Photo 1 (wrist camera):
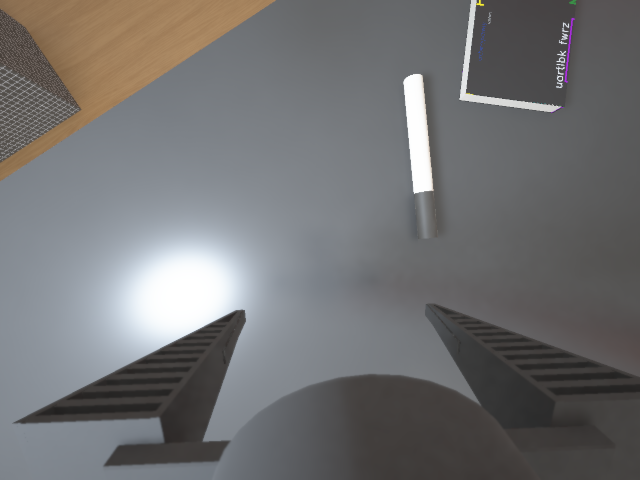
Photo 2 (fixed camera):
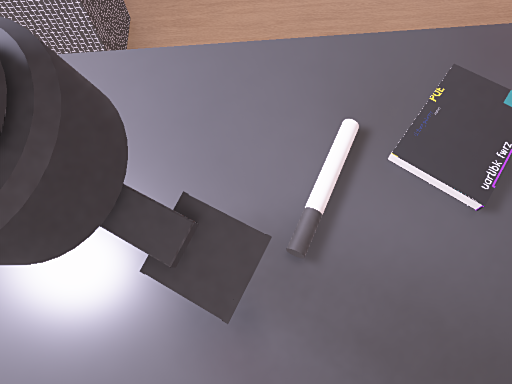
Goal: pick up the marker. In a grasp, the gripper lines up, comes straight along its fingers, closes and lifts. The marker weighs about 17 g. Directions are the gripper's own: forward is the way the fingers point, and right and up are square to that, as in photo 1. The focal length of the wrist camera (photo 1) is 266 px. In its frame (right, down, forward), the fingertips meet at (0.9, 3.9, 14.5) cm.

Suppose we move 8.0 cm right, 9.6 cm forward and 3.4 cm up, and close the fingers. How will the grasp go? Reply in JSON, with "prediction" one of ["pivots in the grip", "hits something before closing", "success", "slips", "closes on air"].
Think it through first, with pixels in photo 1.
Open fingertips: (361, 219) and (473, 216)
Their height above the table: 1.0 cm
Way in: clear.
The fingers overlap it by 0.8 cm from their tips.
Width at the pads: 1.5 cm
Once gripped, the pads press on it about 10° from head-on.
Weight: about 17 g
Center of mass: (420, 159)
The pads can hold that.
Answer: {"prediction": "success"}
